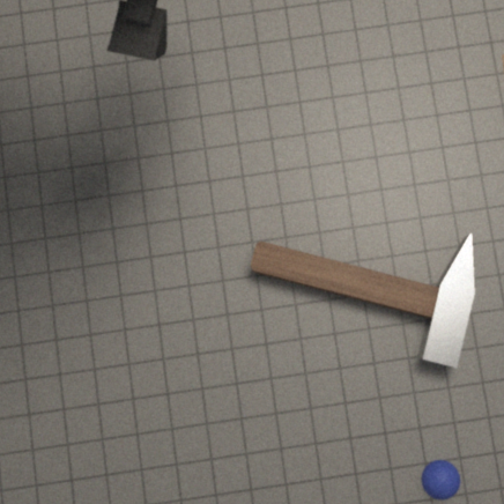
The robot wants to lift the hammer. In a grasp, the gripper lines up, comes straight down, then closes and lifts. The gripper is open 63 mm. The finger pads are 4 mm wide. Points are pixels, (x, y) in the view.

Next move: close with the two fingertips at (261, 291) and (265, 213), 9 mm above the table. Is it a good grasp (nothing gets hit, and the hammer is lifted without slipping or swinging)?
No
